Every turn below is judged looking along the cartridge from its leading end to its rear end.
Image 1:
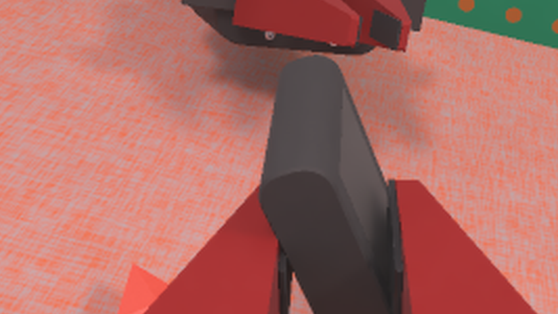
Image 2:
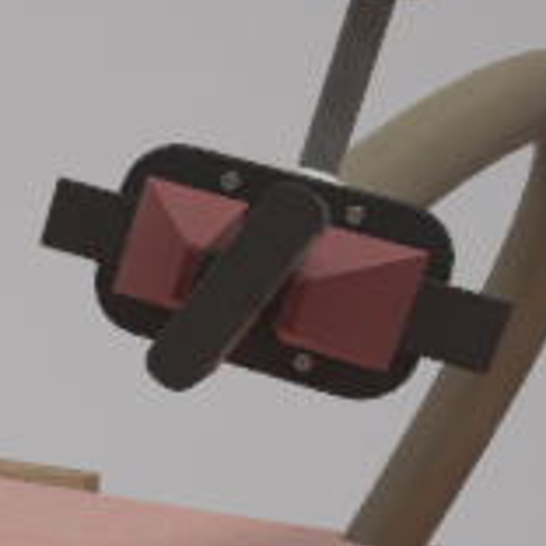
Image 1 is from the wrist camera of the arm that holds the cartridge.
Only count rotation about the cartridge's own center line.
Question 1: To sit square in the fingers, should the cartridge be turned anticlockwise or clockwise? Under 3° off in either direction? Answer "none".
anticlockwise

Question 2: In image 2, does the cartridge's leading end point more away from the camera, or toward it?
toward
